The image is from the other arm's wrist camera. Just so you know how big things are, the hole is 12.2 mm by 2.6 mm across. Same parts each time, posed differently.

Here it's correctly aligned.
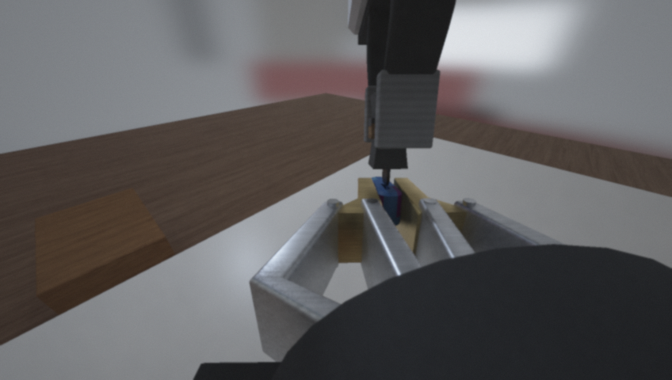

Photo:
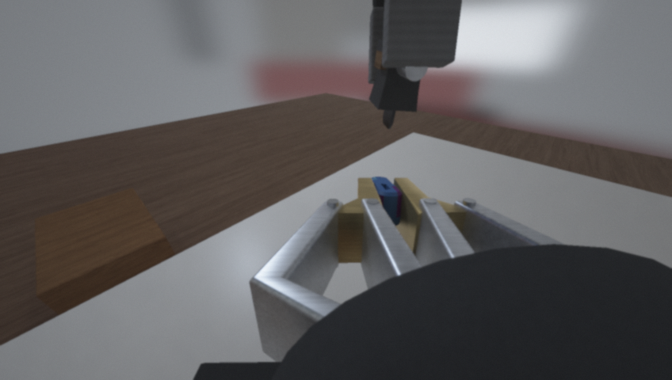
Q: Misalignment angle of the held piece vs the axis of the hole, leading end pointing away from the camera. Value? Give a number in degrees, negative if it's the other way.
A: 17

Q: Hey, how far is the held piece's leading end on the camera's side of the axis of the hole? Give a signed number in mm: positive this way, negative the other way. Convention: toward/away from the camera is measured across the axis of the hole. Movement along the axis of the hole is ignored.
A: 5.4

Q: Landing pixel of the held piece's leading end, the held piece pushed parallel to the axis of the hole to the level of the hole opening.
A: (383, 189)

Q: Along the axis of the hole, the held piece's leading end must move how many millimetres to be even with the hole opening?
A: 28.8 mm

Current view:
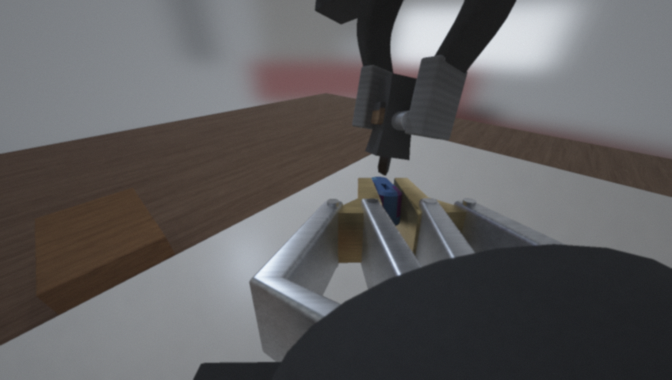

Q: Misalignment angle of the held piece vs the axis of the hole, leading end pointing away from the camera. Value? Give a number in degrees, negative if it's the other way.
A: -2

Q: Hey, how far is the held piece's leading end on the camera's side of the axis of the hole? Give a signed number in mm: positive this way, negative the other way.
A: 3.0

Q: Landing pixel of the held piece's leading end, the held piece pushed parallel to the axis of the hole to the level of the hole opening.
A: (381, 187)

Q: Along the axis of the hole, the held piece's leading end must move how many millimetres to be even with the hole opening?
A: 6.8 mm

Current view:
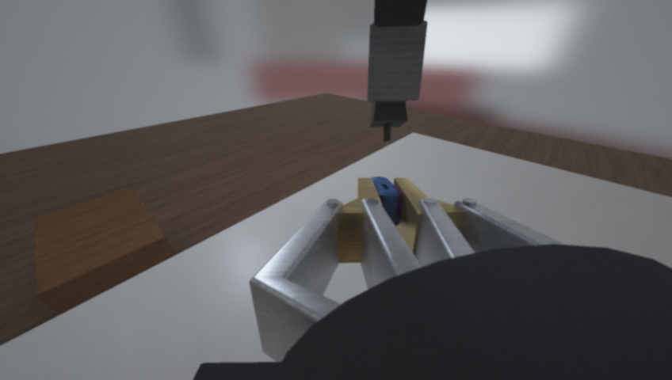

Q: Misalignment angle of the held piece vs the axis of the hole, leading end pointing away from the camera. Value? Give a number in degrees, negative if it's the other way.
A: -11

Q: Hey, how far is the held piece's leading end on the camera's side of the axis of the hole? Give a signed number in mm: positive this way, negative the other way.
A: -6.5

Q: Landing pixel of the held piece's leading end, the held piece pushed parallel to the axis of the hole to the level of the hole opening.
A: (384, 183)

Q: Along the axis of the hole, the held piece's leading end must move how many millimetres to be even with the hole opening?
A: 21.1 mm
